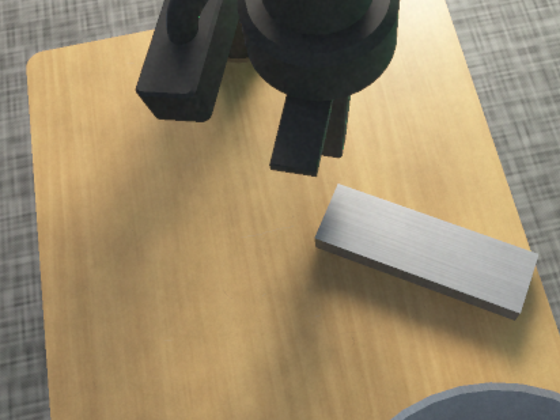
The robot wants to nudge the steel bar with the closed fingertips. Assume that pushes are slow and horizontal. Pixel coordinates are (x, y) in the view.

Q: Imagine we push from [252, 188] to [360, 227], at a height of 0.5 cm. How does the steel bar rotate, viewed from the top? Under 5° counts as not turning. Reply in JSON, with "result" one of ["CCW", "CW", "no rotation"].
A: {"result": "no rotation"}

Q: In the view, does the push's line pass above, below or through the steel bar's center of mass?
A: Through it

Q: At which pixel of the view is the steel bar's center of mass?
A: [424, 250]

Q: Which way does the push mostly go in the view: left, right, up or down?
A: right
